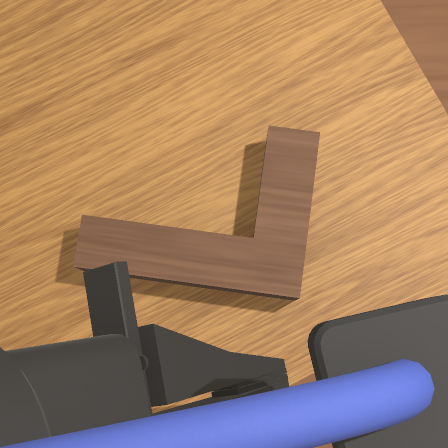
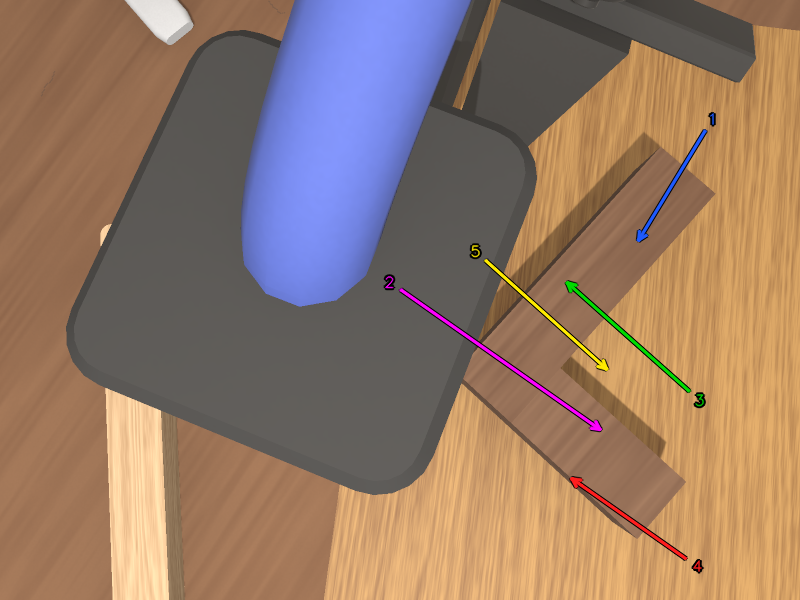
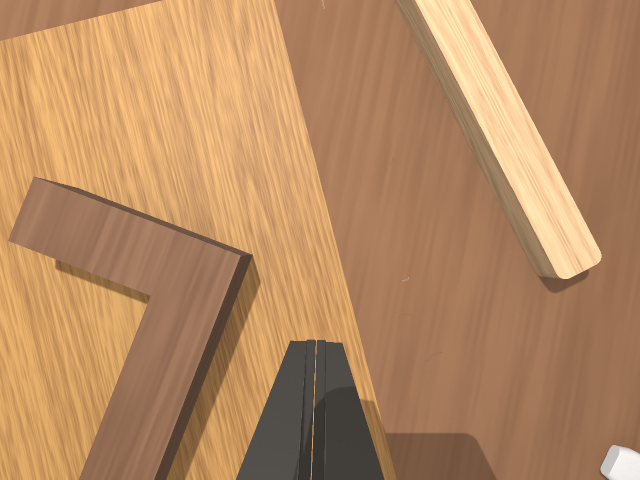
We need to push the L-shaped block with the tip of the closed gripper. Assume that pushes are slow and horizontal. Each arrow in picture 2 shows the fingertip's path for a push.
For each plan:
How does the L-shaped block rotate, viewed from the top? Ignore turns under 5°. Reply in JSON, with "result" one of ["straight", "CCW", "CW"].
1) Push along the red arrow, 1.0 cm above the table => {"result": "CW"}
